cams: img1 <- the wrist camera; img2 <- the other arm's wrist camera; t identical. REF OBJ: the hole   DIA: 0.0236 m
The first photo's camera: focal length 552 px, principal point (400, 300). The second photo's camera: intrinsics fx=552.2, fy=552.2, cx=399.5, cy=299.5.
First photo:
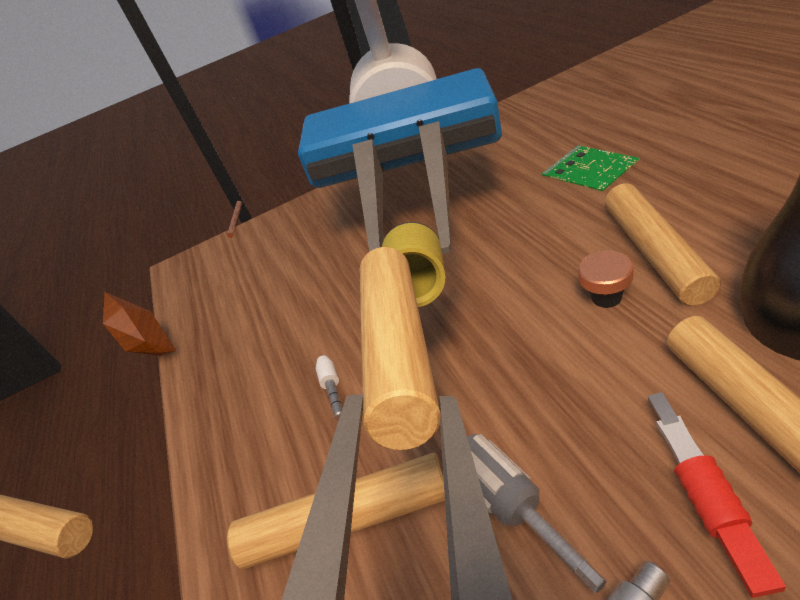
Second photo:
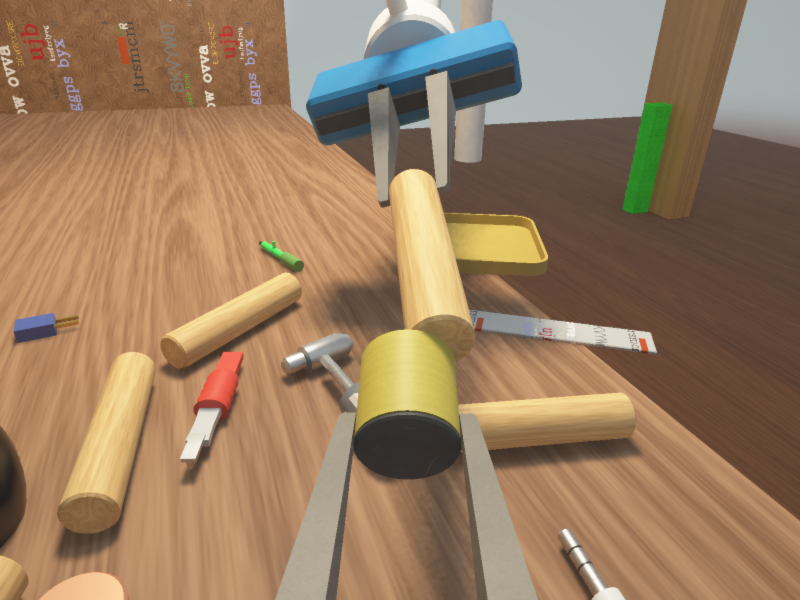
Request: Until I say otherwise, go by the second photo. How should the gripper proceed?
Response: Tilt the gripped rod's rear end 5 degrees to the right, pivoting on its tip. Shift the gripped rod 11.5 mm to the left and 8.1 mm away from the viewer. Then push it straight in.
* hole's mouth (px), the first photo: (411, 278)
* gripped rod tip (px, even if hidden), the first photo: (384, 268)
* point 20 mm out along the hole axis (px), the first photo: (412, 298)
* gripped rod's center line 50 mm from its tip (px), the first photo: (390, 323)
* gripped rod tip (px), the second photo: (441, 343)
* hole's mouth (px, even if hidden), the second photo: (407, 363)
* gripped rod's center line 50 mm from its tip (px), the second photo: (425, 258)
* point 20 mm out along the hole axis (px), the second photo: (408, 323)
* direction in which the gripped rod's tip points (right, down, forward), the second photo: [0.07, 0.62, -0.78]
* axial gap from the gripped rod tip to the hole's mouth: 1.1 mm
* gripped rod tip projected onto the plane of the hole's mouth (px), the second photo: (441, 345)
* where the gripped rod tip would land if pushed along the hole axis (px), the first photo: (384, 268)
